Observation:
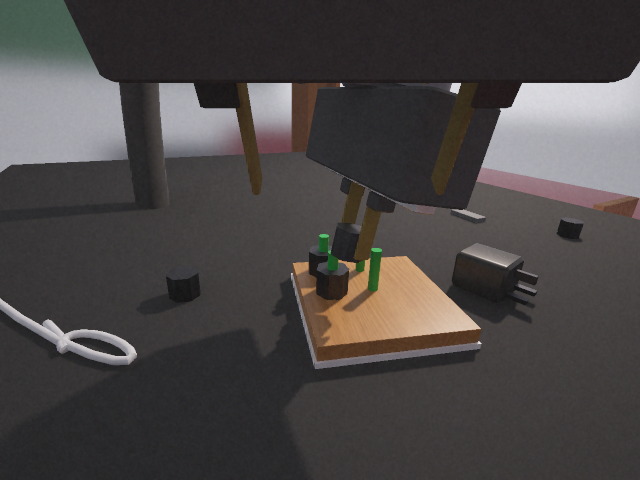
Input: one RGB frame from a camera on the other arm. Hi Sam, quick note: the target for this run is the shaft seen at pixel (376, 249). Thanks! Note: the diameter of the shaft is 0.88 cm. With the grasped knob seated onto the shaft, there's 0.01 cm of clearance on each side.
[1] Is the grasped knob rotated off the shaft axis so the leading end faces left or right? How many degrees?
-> left, 9°
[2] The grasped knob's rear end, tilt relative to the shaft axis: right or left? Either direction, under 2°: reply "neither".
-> right
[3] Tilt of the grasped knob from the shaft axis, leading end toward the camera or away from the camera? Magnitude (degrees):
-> toward, 4°
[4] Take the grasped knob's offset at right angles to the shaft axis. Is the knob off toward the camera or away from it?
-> toward
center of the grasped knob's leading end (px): (347, 255)
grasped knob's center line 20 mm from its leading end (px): (353, 231)
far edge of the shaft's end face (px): (376, 247)
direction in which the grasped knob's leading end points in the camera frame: [-0.20, 0.93, 0.32]
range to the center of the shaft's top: 28.3 cm
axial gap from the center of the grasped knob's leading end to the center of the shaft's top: 2.4 mm
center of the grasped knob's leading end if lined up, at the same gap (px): (376, 247)
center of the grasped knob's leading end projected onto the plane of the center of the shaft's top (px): (346, 258)
